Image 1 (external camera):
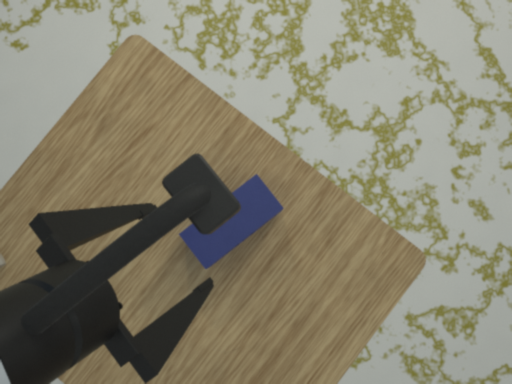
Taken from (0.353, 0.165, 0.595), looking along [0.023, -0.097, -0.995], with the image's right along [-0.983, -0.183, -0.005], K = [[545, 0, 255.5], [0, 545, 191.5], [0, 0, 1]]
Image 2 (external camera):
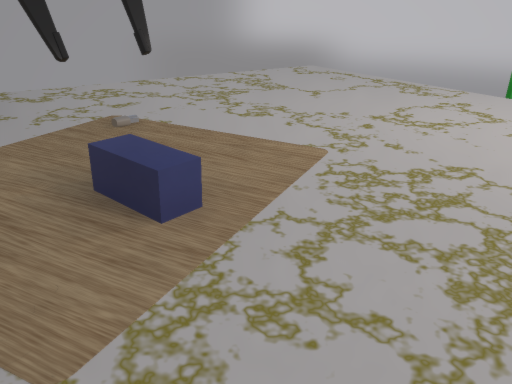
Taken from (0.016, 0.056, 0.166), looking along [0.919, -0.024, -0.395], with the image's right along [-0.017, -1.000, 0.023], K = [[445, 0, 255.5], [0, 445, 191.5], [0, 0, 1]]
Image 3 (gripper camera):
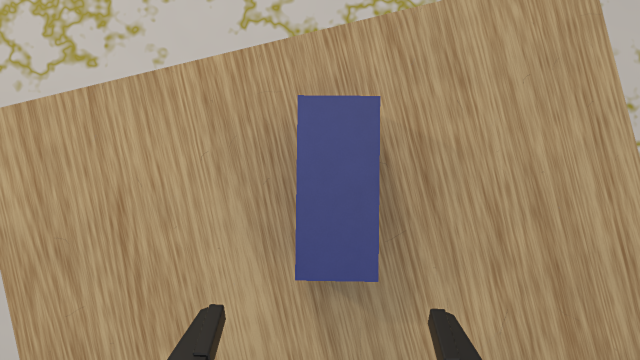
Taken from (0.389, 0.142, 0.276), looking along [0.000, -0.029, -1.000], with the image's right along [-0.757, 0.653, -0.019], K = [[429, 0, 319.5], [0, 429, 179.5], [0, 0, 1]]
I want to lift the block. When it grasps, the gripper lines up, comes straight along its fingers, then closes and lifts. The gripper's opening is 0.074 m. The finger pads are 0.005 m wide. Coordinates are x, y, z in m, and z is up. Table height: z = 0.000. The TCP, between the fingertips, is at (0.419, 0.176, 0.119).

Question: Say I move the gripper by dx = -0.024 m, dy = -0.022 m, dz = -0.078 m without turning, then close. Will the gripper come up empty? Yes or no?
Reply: No

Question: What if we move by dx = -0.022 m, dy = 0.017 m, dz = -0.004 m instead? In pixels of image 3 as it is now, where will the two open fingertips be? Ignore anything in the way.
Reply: (301, 305) and (501, 309)

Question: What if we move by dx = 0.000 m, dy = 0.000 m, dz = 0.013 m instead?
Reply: (216, 322) and (437, 327)

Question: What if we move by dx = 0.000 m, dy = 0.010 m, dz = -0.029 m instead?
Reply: (256, 310) and (428, 314)

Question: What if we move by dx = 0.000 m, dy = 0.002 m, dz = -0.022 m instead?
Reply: (240, 299) and (418, 303)

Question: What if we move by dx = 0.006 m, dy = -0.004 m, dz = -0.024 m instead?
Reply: (222, 297) and (398, 300)

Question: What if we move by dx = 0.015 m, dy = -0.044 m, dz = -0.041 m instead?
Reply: (160, 234) and (320, 236)
